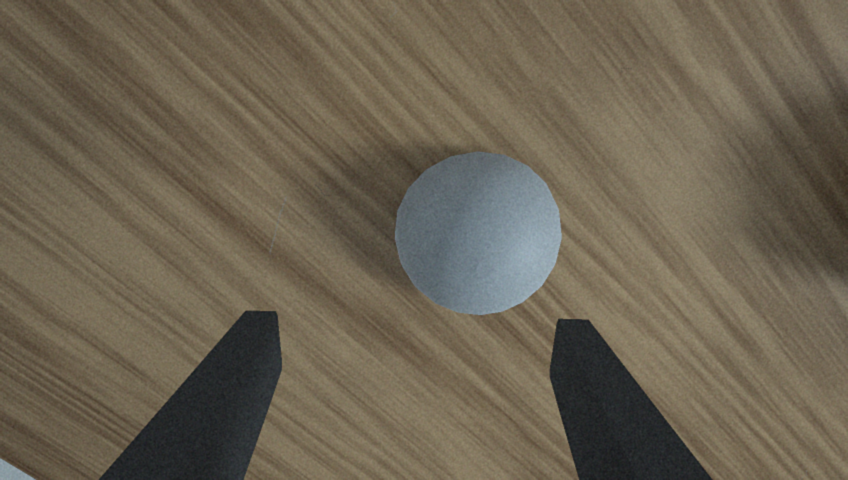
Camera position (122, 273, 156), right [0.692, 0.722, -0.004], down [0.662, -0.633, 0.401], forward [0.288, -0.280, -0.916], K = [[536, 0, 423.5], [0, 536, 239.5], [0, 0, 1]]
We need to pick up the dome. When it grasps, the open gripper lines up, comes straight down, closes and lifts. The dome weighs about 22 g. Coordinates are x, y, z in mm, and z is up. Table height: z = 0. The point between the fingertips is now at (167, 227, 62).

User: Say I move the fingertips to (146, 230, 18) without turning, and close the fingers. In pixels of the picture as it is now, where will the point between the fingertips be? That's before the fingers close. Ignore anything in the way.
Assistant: (372, 193)

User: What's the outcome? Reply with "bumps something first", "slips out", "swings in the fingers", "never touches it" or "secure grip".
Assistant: bumps something first

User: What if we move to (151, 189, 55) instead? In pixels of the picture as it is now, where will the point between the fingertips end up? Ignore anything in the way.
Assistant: (251, 376)

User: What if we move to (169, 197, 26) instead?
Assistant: (346, 333)
